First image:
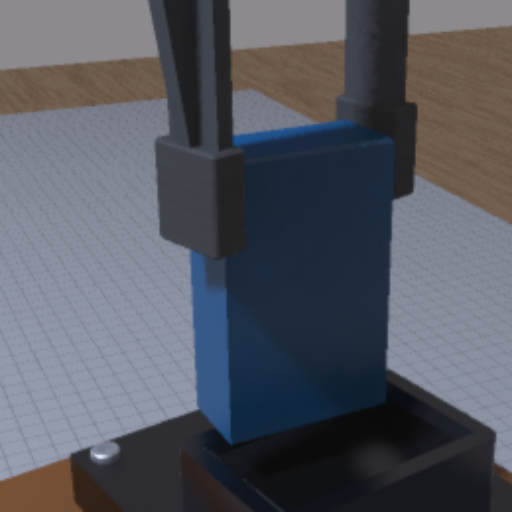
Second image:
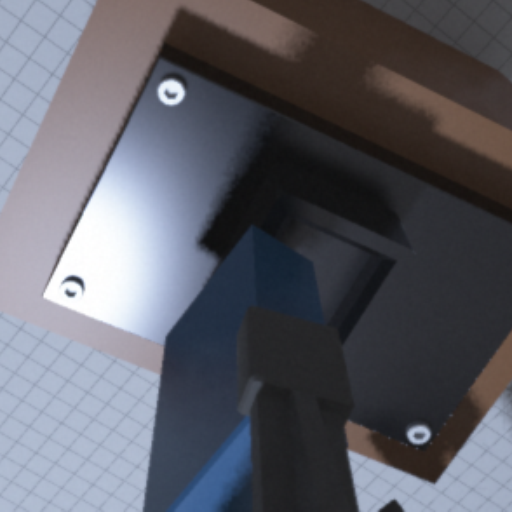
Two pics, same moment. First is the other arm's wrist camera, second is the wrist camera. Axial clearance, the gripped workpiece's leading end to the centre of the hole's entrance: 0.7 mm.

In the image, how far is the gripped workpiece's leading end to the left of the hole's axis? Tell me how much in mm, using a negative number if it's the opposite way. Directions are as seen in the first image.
8.7

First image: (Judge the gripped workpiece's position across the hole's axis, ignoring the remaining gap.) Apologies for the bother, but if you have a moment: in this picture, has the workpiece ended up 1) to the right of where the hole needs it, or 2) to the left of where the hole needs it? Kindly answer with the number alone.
2

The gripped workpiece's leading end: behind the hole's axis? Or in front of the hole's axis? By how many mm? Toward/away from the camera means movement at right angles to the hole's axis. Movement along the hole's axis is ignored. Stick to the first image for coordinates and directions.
9.8 mm behind

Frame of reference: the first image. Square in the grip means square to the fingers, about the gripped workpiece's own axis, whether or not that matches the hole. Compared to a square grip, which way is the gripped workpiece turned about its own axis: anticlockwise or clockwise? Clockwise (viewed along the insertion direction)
Clockwise

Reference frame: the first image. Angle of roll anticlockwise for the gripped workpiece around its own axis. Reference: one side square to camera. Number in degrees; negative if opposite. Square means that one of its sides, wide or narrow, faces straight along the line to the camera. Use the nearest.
27

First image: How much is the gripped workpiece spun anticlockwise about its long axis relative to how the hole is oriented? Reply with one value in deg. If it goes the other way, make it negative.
-8

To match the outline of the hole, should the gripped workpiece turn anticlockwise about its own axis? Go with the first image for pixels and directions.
Yes
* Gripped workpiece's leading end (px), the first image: [291, 407]
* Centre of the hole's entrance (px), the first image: [339, 438]
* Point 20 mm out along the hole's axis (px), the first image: [340, 337]
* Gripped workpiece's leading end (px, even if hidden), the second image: [238, 297]
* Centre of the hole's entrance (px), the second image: [295, 315]
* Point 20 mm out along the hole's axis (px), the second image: [304, 378]
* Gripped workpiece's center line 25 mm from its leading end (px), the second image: [239, 378]
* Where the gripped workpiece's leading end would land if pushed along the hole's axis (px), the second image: [238, 295]
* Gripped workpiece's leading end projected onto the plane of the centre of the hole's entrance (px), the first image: [291, 410]
